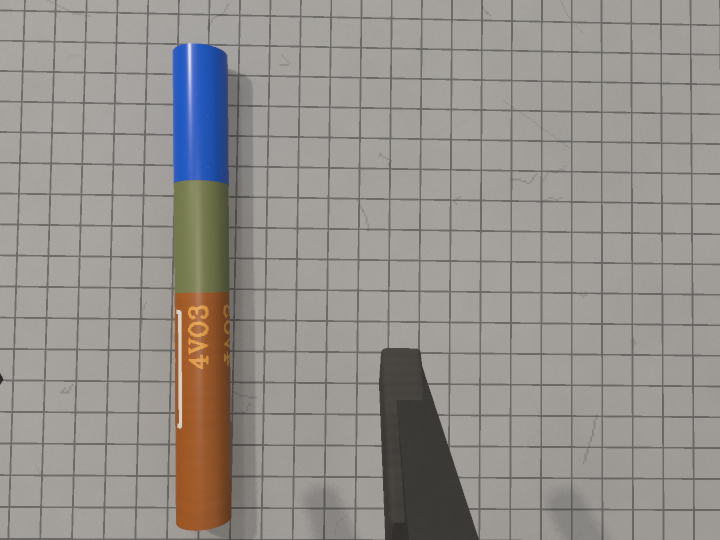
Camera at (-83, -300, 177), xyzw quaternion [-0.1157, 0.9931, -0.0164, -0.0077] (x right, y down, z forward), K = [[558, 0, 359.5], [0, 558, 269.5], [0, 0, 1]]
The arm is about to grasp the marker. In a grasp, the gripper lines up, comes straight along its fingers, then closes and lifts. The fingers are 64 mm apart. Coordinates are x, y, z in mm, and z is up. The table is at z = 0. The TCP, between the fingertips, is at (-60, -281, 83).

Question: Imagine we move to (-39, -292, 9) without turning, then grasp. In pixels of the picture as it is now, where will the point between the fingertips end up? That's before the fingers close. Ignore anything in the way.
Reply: (199, 278)

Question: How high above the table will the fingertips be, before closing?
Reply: 9 mm

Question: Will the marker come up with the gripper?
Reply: Yes
